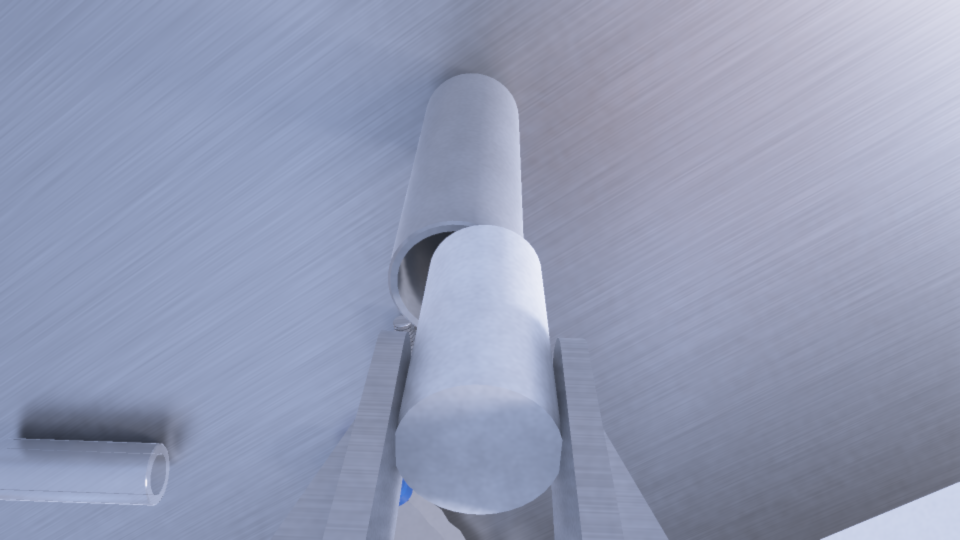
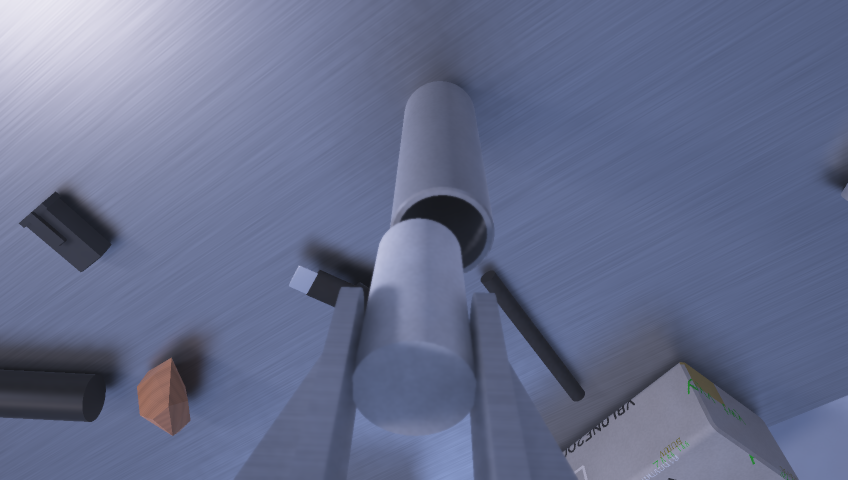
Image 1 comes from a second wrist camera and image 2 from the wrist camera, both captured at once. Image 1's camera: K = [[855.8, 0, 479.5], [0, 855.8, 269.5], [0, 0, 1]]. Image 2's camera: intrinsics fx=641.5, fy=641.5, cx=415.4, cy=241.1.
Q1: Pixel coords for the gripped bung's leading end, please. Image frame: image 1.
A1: (485, 274)
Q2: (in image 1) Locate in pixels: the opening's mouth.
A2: (456, 283)
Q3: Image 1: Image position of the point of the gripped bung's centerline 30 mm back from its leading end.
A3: (479, 414)
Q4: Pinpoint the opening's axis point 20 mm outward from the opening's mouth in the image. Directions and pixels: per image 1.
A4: (448, 367)
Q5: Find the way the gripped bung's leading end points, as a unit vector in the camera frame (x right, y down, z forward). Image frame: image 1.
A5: [0.03, -0.50, 0.87]
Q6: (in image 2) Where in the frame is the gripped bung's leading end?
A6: (419, 255)
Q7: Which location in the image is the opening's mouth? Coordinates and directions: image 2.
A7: (442, 235)
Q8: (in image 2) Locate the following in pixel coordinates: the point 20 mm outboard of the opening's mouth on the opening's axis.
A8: (443, 296)
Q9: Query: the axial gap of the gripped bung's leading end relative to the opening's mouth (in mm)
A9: 2.4 mm
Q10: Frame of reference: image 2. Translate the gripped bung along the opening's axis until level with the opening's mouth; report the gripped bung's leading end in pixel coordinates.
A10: (419, 248)
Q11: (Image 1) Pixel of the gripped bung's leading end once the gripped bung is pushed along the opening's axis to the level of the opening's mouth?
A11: (485, 266)
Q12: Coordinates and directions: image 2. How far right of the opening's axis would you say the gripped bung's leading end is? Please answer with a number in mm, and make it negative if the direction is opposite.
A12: -4.2
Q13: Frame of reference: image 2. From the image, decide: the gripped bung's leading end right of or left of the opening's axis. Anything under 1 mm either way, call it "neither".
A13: Left
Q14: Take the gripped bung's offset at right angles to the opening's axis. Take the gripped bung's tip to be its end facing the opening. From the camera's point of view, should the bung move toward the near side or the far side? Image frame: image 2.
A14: Toward the near side.
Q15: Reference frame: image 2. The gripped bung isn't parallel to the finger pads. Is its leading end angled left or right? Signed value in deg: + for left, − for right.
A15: 0
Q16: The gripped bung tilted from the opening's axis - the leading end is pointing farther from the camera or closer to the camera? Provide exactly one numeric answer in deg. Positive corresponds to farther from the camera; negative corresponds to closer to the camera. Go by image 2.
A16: 0
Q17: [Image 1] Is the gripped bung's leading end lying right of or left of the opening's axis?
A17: Right
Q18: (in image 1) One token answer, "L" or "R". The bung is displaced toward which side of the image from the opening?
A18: R
